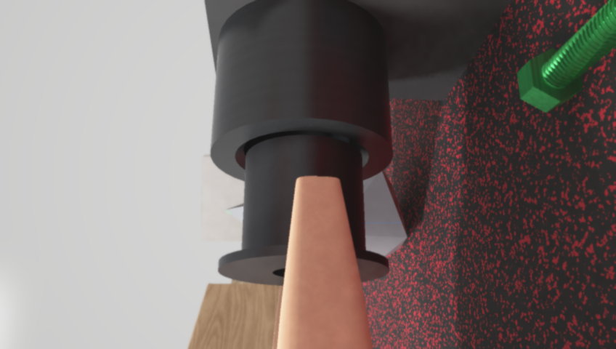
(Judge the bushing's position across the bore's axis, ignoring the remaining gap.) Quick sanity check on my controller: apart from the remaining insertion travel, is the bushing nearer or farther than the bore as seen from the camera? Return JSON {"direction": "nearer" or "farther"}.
{"direction": "nearer"}
